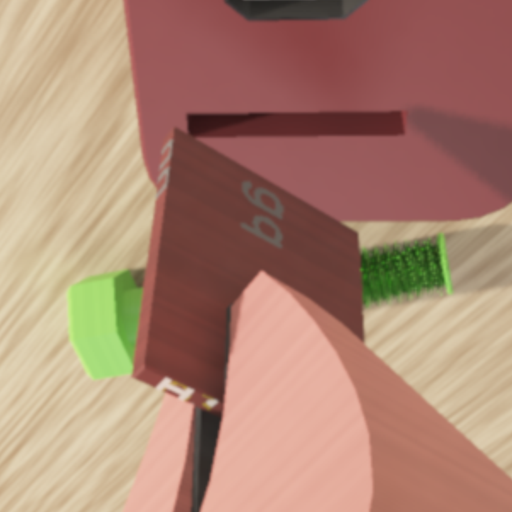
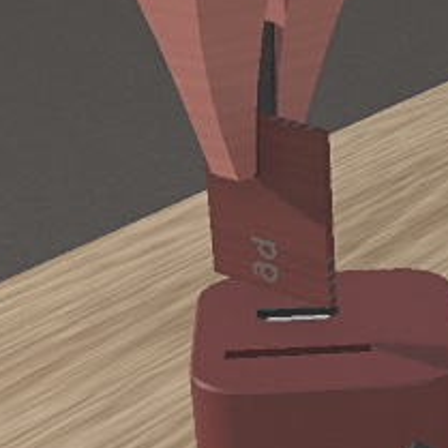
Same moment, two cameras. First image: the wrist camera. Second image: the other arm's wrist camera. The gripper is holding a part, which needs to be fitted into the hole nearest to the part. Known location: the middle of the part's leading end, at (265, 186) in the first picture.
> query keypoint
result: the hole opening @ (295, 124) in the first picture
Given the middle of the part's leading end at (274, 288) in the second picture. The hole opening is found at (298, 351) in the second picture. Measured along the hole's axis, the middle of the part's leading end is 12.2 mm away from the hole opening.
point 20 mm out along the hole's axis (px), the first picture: (295, 229)
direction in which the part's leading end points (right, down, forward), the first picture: [0.04, -0.77, 0.64]
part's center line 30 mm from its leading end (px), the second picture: (263, 126)
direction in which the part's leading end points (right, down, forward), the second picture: [-0.05, 0.85, 0.52]
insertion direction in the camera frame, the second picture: [-0.03, 0.89, 0.45]
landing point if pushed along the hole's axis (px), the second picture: (279, 352)
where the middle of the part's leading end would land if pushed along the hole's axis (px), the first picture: (267, 126)
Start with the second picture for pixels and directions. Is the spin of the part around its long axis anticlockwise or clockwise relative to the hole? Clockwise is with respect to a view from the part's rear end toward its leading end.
clockwise
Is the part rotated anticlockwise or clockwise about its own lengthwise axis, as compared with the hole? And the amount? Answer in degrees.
clockwise, 37°
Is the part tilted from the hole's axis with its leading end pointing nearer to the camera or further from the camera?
further
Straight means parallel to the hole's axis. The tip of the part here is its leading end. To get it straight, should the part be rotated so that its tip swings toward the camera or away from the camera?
Toward the camera
